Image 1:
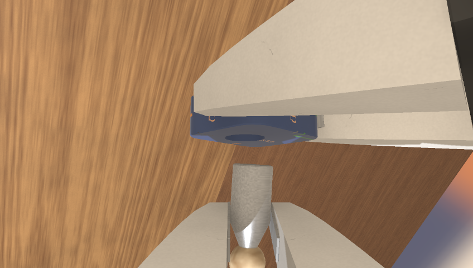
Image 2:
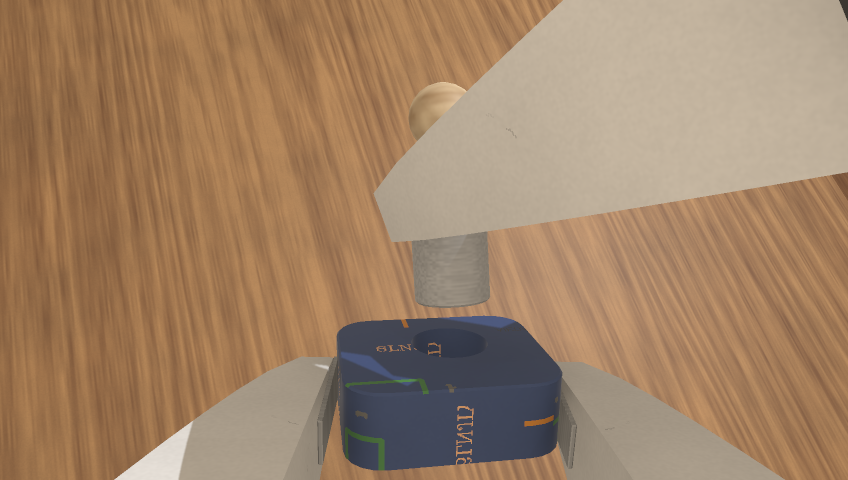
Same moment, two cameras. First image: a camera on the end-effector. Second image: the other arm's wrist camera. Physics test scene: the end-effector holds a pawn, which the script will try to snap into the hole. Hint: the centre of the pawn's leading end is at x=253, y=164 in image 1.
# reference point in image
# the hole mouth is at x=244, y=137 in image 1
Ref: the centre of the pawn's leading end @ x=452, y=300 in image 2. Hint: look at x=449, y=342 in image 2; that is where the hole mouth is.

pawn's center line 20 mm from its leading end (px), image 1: x=250, y=214
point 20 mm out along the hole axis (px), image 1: x=245, y=186
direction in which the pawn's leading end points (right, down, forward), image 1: [0.06, -1.00, 0.05]
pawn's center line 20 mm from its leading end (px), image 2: x=447, y=207
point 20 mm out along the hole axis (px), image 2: x=452, y=256
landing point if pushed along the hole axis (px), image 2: x=451, y=349
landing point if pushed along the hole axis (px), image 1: x=252, y=136
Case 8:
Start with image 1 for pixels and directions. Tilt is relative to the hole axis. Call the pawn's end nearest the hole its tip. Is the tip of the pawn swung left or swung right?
It's swung right.
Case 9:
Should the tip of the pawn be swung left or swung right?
It should be swung left.
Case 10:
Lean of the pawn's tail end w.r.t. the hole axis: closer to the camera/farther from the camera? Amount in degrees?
7 deg farther
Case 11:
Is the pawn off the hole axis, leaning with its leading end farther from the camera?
no
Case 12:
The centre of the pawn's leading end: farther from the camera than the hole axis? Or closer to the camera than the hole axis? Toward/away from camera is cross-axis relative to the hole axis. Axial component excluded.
closer
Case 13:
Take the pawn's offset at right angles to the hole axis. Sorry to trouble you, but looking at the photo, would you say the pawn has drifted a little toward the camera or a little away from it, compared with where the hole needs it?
toward
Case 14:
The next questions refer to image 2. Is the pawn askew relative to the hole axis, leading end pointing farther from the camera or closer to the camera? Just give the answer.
closer
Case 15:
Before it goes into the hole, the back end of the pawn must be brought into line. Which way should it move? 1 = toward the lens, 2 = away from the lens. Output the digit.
1
